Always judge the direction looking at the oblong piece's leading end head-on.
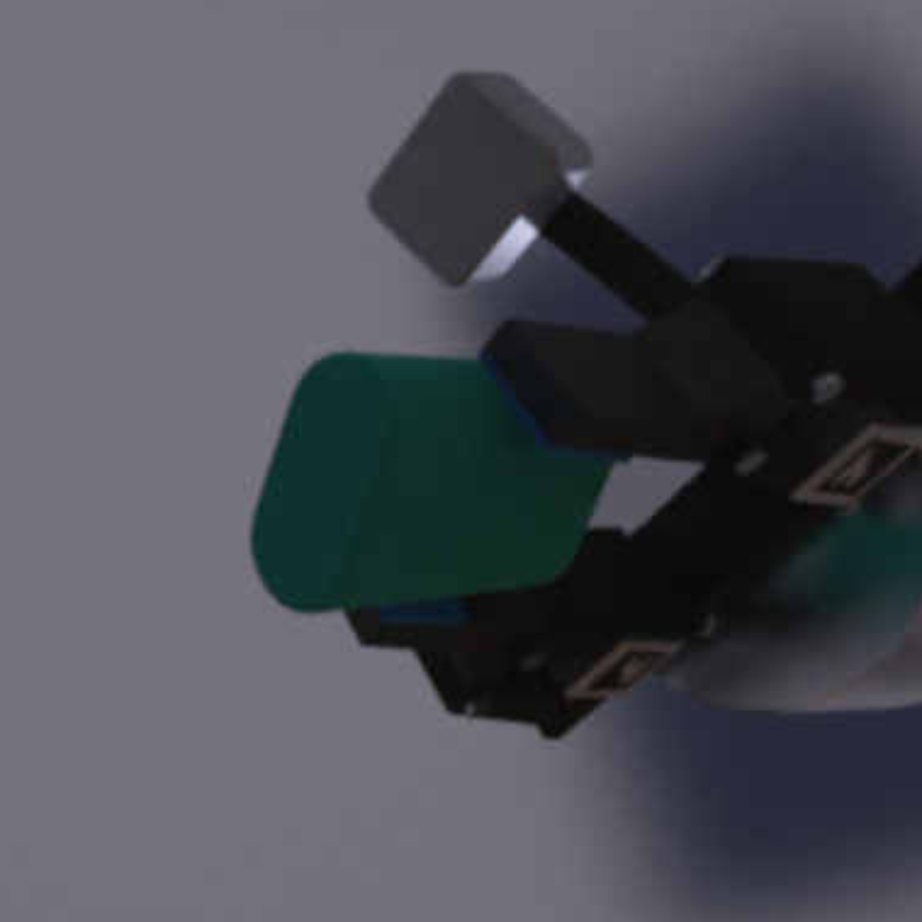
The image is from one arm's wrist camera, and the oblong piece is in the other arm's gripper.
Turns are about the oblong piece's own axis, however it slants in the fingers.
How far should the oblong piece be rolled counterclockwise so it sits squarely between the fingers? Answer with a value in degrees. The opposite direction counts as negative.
-22.1

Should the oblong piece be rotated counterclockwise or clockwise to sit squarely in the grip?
clockwise
